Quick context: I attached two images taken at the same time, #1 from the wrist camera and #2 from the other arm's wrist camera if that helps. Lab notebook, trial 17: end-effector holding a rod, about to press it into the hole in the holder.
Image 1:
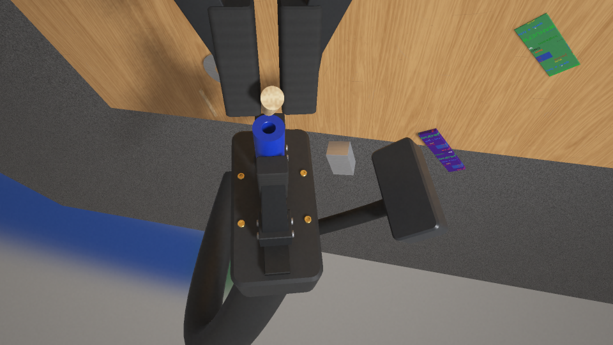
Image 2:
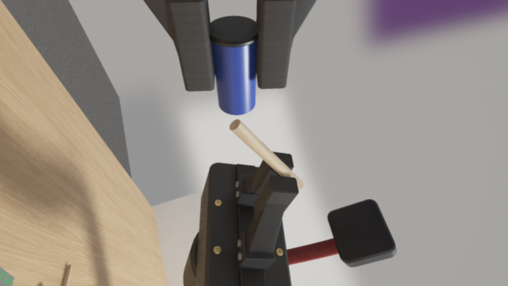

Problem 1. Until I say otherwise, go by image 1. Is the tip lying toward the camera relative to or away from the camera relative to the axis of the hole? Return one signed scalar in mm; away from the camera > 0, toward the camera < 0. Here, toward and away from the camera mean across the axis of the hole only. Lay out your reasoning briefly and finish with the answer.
Image 1: tip at [268, 108], hole at [268, 127]
Image 2: tip at [234, 124], hole at [237, 102]
Let g be the gap along the axis, d the offset away from image 1's camera, and s the offset to the right in image 1
s ≈ 0.4 mm
In image 1 it looks 8.0 mm out along the axis: 0.56 g + 0.83 d = 8.0
In image 2 it looks 9.4 mm out along the axis: 0.75 g + 0.66 s = 9.4
Solving: g = 12.2 mm, d = 1.4 mm
Final answer: +1.4
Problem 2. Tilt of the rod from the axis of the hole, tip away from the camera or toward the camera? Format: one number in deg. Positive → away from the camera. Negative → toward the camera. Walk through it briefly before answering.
If it were straight, the rod would be seen about 37° from end-on
It's seen about 3° from end-on
Its rear end leans 37 - 3 = 34° toward the camera, so its tip points away from the camera
Final answer: +34
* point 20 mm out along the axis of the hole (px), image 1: [267, 99]
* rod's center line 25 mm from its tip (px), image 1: [269, 105]
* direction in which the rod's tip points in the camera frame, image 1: [-0.12, -0.14, 0.98]
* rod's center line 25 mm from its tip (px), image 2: [265, 153]
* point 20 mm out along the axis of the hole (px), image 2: [238, 136]
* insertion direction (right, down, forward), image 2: [0.01, -0.65, -0.76]
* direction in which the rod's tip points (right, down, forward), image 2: [-0.56, -0.53, -0.64]
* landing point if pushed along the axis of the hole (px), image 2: [233, 103]
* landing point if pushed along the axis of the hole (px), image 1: [269, 125]
